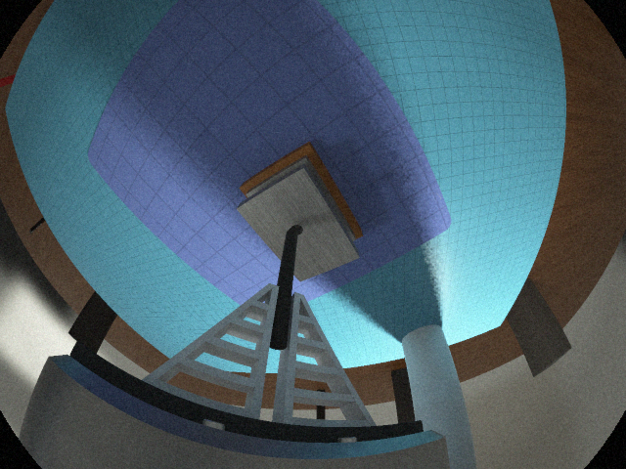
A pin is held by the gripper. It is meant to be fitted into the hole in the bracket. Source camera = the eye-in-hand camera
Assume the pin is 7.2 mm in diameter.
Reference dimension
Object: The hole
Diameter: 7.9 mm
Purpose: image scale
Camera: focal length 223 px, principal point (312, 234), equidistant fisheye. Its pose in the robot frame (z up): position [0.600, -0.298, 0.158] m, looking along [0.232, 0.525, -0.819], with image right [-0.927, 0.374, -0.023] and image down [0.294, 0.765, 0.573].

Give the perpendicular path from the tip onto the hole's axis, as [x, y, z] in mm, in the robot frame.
[-0.6, 3.9, 0.0]
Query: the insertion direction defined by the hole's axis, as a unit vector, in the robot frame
[0.00, 0.00, -1.00]
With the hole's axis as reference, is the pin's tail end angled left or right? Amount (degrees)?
1° right
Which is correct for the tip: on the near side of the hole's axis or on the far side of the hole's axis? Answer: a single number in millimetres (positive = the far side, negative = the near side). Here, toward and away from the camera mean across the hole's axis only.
-3
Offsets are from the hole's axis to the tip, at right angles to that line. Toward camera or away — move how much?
3 mm away from the camera.
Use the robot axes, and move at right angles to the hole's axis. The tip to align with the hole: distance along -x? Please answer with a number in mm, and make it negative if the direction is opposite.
1
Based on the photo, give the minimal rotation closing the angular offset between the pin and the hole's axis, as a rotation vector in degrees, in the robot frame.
[1, 1, 0]
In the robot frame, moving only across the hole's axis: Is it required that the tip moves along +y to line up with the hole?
yes
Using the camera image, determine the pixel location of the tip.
(292, 230)
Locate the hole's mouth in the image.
(296, 229)
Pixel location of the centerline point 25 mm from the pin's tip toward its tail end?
(288, 257)
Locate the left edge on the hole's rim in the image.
(290, 228)
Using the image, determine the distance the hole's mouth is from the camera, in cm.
14.2 cm
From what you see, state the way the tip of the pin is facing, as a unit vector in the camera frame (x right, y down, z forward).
[0.01, -0.58, 0.81]
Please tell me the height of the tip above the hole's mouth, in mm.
6
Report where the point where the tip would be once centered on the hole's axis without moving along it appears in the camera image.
(296, 235)
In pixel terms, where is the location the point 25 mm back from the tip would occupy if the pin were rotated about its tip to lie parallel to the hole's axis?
(287, 257)
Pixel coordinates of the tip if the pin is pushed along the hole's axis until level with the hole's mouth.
(293, 225)
